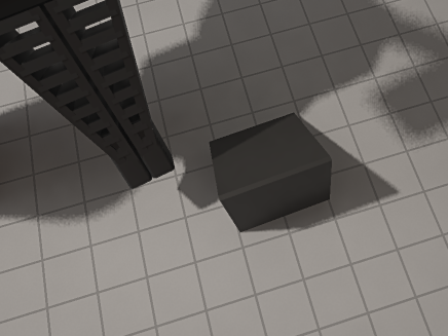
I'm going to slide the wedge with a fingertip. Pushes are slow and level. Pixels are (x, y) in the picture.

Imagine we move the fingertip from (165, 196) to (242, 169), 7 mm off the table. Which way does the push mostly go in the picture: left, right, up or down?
right

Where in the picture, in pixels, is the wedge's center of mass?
(269, 171)

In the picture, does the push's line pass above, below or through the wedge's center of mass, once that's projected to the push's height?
Above it

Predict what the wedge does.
It slides, and turns clockwise by about 15° (seen from above).
